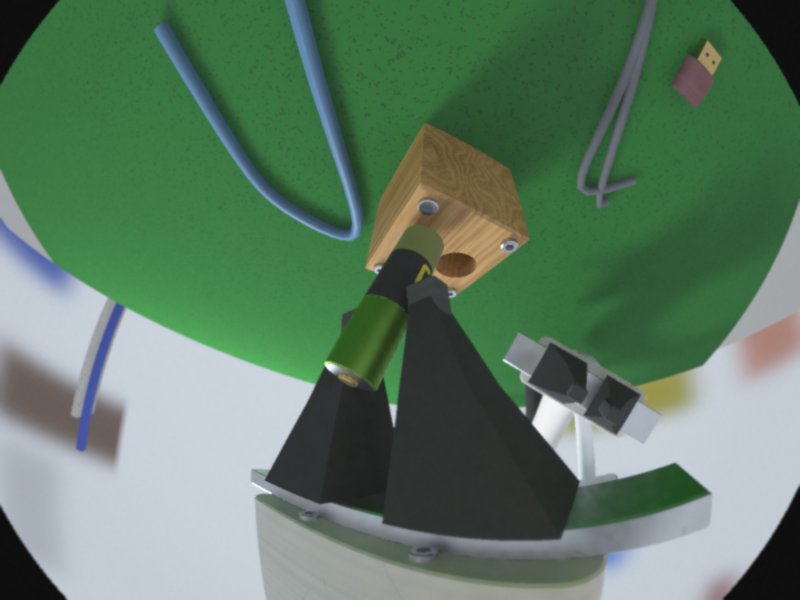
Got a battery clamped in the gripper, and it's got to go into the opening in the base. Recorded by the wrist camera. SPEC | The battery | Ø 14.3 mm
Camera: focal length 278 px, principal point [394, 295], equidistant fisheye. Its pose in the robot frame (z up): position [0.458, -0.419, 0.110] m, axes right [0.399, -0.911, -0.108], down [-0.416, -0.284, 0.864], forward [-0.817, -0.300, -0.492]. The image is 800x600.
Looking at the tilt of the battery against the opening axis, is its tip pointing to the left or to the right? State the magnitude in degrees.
Right, 17 deg

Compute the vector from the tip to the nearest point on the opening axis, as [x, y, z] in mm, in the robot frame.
[-10.5, -19.8, 0.0]

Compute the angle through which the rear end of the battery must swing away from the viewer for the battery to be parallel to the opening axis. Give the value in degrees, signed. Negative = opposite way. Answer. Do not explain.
7

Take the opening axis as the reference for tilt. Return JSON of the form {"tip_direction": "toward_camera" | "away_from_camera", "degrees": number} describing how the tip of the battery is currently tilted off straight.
{"tip_direction": "away_from_camera", "degrees": 7}

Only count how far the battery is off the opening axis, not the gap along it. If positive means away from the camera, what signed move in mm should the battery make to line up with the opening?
+19.2 mm

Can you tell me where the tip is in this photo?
[423, 241]

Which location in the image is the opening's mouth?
[455, 265]

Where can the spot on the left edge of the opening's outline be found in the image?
[434, 265]

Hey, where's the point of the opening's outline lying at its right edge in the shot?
[476, 266]

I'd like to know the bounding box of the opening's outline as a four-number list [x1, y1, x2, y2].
[435, 252, 476, 277]

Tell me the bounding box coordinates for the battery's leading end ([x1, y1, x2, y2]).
[403, 224, 444, 257]

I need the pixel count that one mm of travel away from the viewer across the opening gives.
1.5

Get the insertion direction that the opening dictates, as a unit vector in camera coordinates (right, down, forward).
[0.11, -0.86, 0.49]

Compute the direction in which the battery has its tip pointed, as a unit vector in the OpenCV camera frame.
[0.41, -0.75, 0.51]

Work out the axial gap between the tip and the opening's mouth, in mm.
4.4 mm

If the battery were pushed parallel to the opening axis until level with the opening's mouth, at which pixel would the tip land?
[424, 231]
